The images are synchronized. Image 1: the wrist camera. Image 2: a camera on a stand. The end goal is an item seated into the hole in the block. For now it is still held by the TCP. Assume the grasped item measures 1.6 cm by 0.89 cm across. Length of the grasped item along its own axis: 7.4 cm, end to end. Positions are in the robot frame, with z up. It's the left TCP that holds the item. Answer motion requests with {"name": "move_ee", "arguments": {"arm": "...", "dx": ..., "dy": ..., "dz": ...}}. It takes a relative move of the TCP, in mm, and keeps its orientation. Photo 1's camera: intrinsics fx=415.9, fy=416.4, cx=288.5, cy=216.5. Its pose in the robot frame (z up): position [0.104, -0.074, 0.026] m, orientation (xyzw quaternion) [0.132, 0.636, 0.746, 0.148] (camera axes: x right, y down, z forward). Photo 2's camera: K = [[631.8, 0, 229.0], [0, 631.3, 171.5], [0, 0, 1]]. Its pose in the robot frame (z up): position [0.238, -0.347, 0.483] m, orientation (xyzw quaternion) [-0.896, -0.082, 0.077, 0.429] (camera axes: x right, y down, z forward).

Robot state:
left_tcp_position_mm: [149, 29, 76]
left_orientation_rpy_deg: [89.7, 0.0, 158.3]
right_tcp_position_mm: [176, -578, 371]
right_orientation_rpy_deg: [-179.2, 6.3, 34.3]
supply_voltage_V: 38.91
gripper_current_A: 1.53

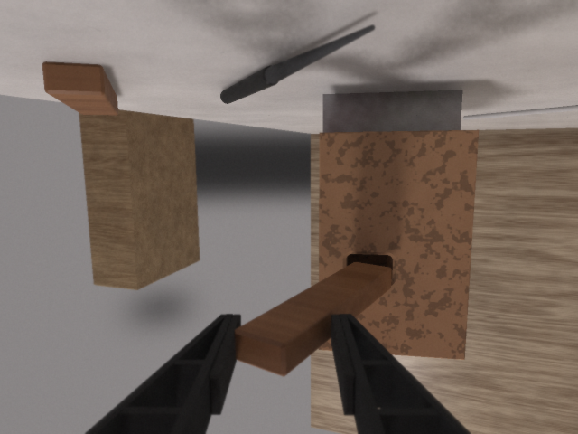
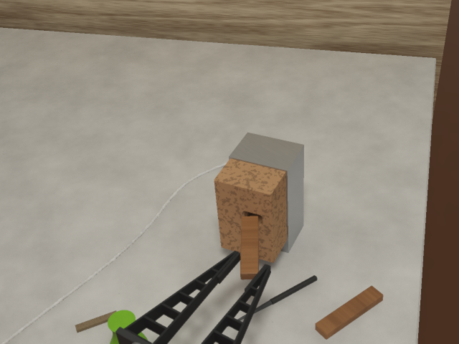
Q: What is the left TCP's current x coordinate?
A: 149
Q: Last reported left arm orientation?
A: [89.7, 0.0, 158.3]
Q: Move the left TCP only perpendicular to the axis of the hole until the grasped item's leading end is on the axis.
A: {"name": "move_ee", "arguments": {"arm": "left", "dx": 1, "dy": 0, "dz": -1}}
